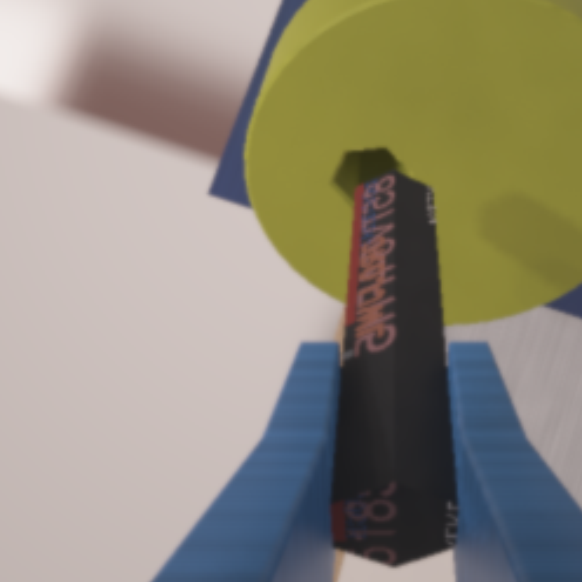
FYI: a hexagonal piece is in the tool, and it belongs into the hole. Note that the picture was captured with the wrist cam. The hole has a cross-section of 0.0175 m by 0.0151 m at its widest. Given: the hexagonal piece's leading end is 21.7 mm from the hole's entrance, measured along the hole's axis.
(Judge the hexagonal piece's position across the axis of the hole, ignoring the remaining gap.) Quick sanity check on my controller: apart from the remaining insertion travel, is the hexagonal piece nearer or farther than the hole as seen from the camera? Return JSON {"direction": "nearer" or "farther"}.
{"direction": "nearer"}
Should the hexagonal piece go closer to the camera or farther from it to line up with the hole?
Farther
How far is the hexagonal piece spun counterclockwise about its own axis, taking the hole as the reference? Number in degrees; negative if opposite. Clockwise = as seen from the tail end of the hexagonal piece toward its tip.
23
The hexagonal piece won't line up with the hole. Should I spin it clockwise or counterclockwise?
Spin it 23° clockwise.
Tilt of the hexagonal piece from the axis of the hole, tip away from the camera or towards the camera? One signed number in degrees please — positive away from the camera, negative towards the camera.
0
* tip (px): (394, 205)
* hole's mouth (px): (371, 179)
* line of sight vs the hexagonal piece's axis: 38 degrees
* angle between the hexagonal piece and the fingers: 15 degrees
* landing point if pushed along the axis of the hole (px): (394, 143)
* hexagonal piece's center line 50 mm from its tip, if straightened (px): (394, 448)
